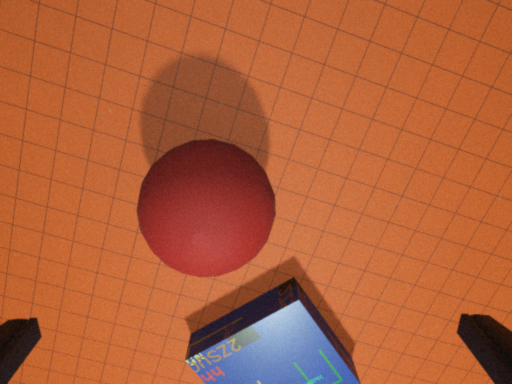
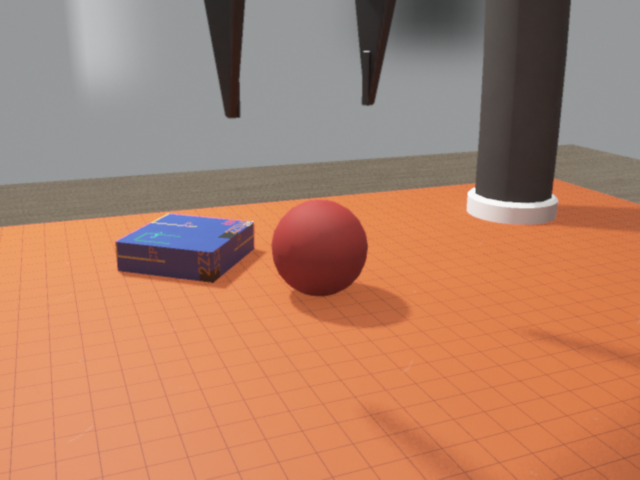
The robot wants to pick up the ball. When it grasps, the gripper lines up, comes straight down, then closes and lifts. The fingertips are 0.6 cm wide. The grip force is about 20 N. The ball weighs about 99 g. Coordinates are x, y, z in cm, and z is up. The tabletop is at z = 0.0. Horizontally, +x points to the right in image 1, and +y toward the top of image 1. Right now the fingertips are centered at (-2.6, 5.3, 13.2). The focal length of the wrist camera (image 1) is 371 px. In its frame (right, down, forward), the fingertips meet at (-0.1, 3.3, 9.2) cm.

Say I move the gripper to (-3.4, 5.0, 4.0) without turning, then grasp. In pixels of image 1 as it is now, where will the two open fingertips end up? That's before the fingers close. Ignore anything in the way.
(125, 198) and (339, 197)

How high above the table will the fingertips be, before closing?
4.0 cm

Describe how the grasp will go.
It's held firmly, and lifts cleanly.

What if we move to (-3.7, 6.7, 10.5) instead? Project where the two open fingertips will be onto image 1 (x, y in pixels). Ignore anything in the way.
(41, 223) and (382, 221)
